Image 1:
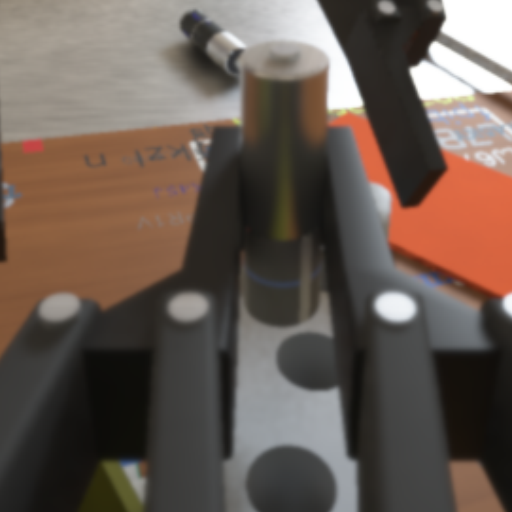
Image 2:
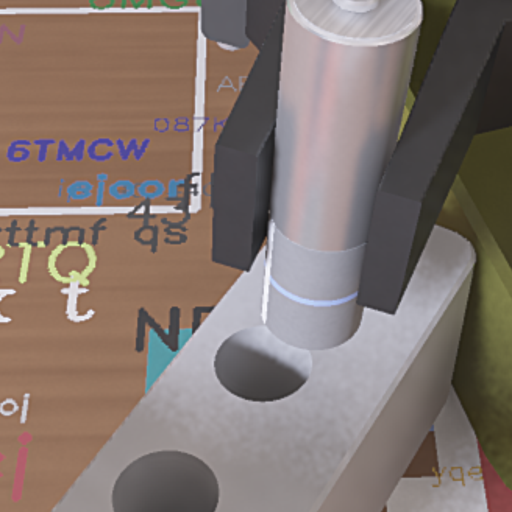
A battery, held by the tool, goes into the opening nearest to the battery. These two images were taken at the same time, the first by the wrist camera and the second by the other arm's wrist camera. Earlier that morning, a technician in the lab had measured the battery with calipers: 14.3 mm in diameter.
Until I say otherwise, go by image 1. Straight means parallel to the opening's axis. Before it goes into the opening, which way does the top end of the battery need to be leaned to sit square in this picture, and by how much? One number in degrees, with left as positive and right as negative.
-4.3°
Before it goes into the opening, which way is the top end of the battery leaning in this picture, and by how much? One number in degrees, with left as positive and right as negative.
4.3°
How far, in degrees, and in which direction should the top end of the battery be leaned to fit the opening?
4.3° to the right
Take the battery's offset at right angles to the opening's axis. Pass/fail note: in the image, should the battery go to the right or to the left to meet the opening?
To the right
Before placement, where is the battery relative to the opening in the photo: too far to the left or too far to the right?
It's too far to the left.
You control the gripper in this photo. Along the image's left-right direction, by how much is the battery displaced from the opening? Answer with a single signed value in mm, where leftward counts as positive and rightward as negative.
+7.5 mm
